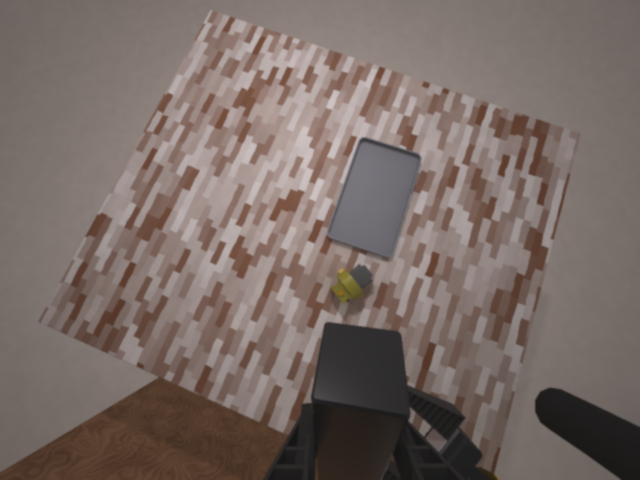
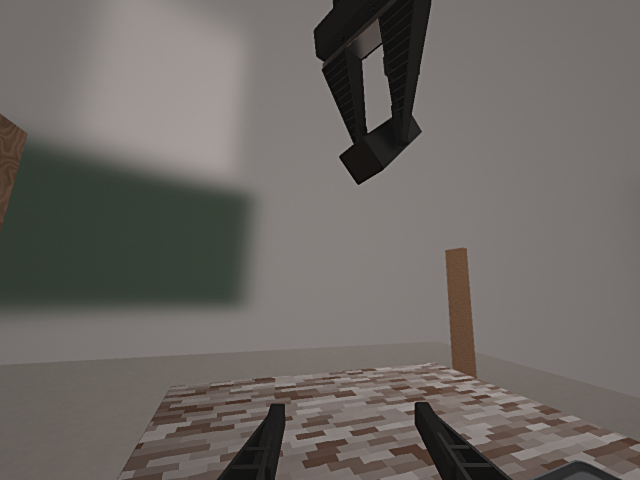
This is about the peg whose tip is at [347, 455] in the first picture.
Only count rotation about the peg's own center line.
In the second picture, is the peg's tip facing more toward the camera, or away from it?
toward

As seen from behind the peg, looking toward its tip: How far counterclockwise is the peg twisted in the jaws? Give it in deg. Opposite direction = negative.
-10
